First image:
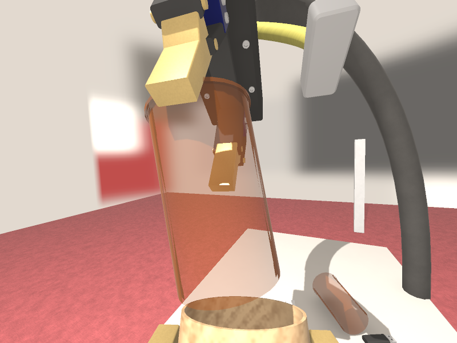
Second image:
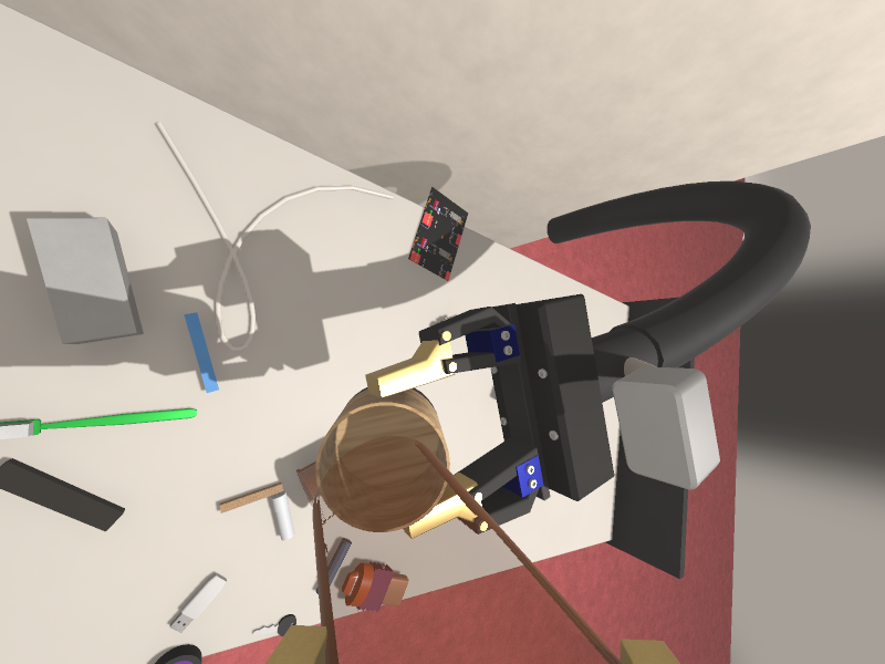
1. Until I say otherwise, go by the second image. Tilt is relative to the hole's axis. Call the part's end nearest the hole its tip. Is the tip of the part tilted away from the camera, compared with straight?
No

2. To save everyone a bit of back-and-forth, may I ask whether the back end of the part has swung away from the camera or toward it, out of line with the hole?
Away

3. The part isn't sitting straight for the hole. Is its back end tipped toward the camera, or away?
Away

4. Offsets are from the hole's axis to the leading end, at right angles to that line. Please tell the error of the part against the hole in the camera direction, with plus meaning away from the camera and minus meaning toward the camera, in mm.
+6.3 mm

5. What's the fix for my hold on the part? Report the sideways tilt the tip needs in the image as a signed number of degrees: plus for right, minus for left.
20°

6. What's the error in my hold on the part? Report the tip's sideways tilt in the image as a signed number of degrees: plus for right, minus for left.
-20°

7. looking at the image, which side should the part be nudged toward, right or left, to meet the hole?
left

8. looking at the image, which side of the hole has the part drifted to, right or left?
right

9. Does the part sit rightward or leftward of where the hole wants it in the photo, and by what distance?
Rightward, 1.1 mm
